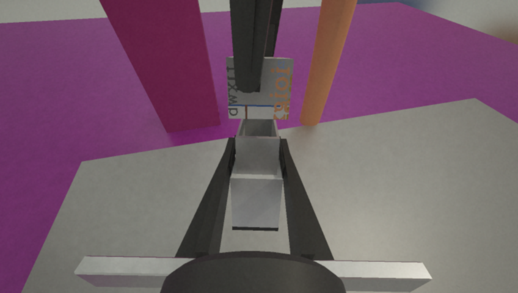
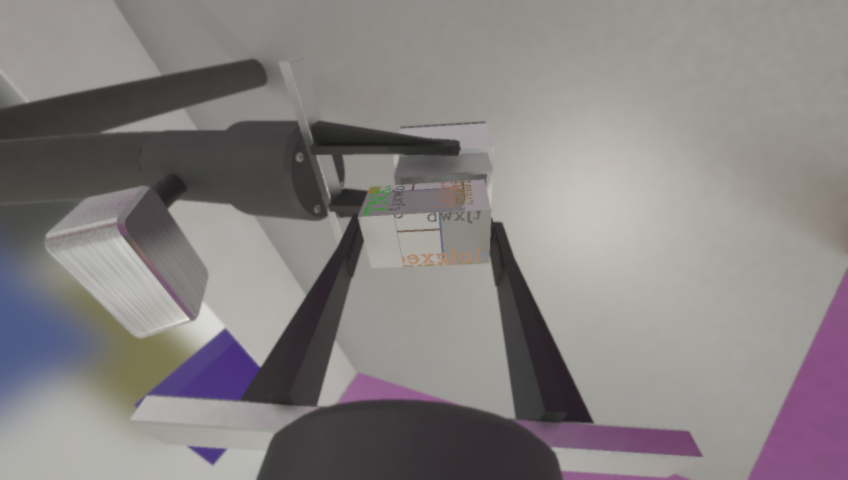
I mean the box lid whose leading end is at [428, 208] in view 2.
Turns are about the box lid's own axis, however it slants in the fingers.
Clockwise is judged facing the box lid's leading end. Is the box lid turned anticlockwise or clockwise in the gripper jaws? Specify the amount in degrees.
Clockwise, 8°
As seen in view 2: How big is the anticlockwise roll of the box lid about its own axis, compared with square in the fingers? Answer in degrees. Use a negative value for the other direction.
8
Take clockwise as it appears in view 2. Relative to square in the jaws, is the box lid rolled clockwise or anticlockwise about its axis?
Anticlockwise
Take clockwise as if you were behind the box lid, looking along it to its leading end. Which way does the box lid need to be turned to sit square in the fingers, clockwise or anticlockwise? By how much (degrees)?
Clockwise, 8°
